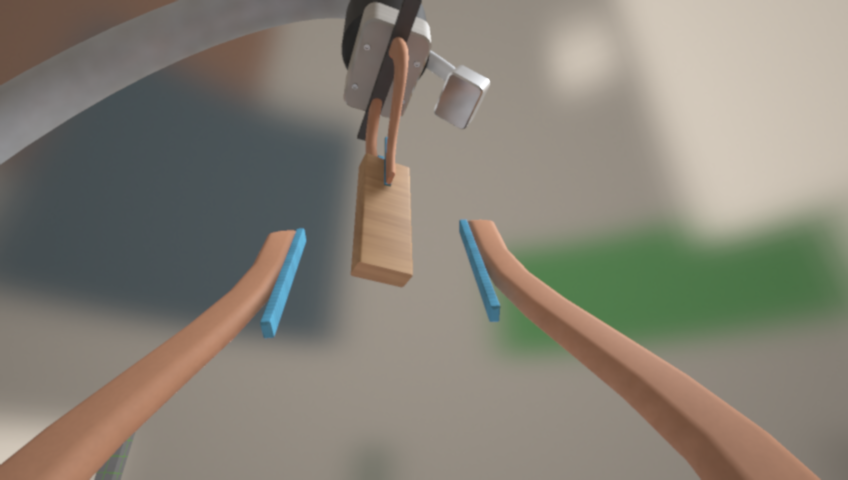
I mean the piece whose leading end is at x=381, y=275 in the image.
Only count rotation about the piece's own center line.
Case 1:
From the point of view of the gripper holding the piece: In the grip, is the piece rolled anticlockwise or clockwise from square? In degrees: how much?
anticlockwise, 5°

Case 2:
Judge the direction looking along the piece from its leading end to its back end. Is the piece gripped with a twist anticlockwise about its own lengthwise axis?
no
